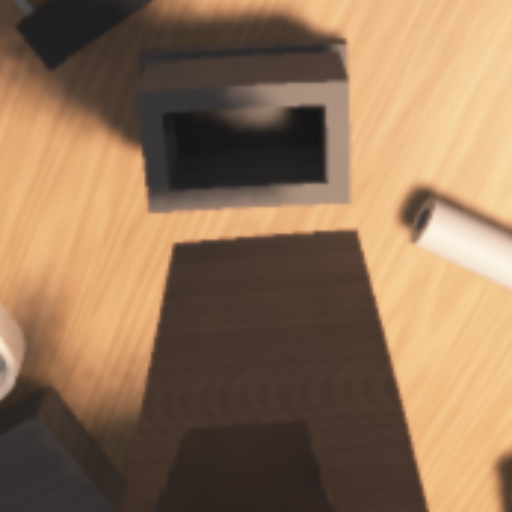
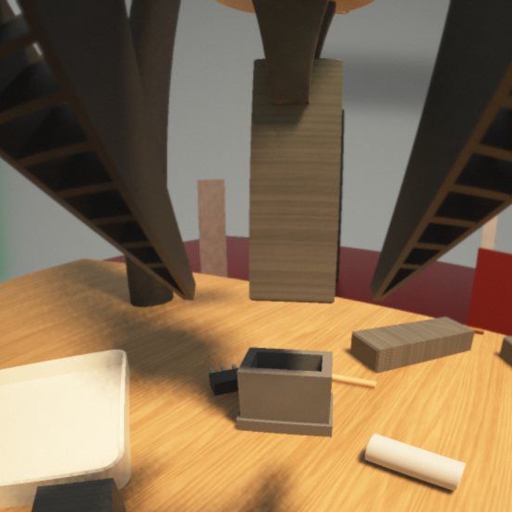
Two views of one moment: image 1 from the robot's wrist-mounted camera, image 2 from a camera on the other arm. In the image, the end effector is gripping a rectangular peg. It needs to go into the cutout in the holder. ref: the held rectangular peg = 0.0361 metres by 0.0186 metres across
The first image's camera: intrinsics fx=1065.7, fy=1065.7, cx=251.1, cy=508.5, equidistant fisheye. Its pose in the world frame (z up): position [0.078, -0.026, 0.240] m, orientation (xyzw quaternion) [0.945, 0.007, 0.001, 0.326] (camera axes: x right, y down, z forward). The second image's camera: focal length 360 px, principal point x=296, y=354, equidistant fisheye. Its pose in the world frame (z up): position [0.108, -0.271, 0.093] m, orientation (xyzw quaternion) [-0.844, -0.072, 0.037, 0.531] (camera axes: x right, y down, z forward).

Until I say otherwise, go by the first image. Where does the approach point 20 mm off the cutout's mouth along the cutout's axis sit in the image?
x=245, y=178
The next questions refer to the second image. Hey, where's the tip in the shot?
x=293, y=297
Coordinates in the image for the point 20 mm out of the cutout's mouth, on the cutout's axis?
x=287, y=325
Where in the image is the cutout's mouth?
x=287, y=361
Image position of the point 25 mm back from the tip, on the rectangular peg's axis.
x=294, y=242
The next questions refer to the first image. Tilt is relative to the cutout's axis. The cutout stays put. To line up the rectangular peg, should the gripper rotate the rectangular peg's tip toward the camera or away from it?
Rotate the tip 4.0° toward the camera.
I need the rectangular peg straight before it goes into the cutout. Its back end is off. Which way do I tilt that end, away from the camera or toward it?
Away from the camera.
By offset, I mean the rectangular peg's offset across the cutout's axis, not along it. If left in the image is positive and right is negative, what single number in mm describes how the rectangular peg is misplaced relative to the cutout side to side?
-5 mm
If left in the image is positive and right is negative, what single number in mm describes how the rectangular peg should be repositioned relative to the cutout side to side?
+5 mm
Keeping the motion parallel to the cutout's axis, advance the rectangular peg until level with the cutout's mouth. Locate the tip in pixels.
x=266, y=204
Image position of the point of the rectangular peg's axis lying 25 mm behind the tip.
x=270, y=327
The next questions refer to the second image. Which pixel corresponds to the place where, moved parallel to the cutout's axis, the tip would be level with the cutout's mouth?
x=292, y=374
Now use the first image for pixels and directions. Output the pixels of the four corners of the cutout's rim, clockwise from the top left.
x=161, y=113, x=325, y=104, x=327, y=183, x=169, y=191
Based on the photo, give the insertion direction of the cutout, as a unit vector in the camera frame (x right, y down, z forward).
[0.00, -0.62, 0.79]
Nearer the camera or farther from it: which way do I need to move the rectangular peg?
Nearer the camera.
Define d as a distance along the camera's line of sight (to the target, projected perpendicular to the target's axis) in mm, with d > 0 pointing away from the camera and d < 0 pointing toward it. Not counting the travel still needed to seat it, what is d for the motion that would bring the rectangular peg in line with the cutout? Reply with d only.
-14
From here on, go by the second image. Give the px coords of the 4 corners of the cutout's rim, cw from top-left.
x=256, y=351, x=322, y=355, x=321, y=371, x=249, y=367
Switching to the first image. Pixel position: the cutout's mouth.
x=246, y=148
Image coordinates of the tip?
x=268, y=276
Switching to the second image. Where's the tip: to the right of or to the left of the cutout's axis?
Right
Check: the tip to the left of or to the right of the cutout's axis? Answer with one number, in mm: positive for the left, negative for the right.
-2
